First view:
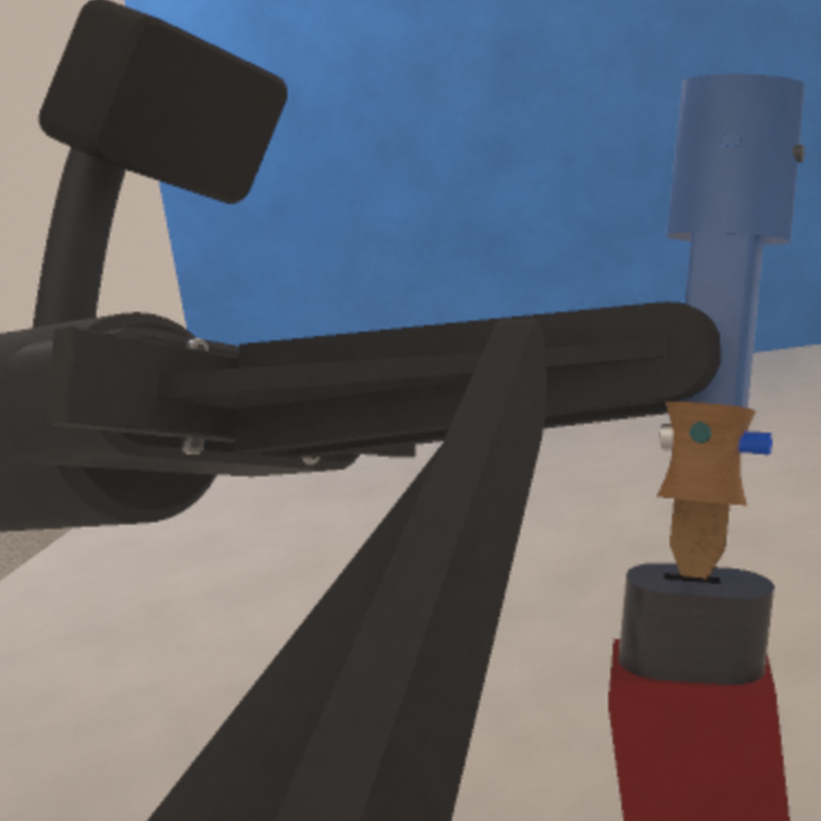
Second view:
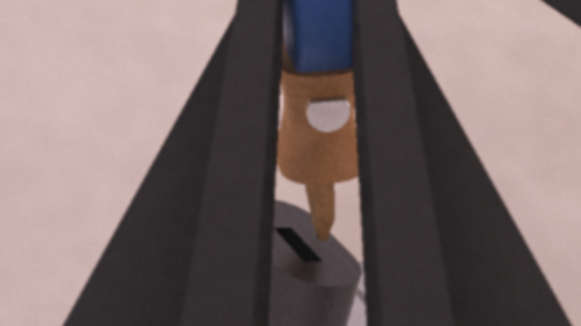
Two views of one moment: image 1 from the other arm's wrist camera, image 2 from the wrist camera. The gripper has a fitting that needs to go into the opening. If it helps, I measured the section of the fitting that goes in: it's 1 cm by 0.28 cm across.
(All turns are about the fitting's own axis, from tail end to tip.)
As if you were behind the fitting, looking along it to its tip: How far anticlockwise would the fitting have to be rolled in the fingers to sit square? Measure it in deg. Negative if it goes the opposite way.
-11
